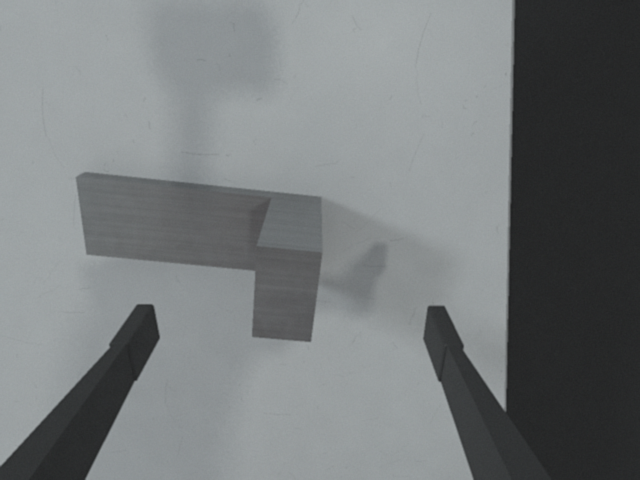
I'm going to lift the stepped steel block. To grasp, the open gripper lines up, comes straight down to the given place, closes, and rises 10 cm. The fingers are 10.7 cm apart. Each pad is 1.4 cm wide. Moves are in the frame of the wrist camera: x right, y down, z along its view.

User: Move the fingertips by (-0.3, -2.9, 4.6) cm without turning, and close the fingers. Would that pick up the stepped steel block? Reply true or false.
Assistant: true
